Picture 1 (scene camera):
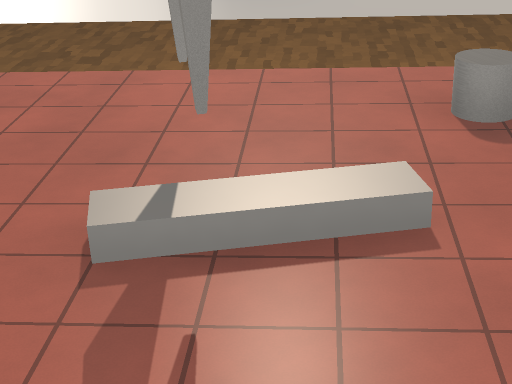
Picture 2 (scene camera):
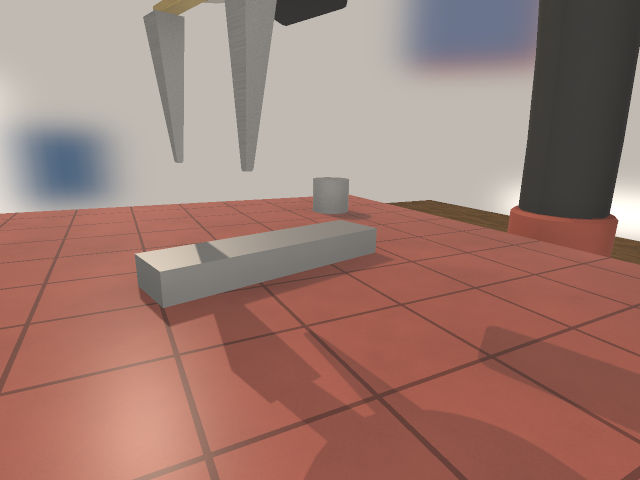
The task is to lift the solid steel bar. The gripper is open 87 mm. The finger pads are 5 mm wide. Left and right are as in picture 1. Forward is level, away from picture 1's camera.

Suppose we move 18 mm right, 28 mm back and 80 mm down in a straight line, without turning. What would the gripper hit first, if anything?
The table
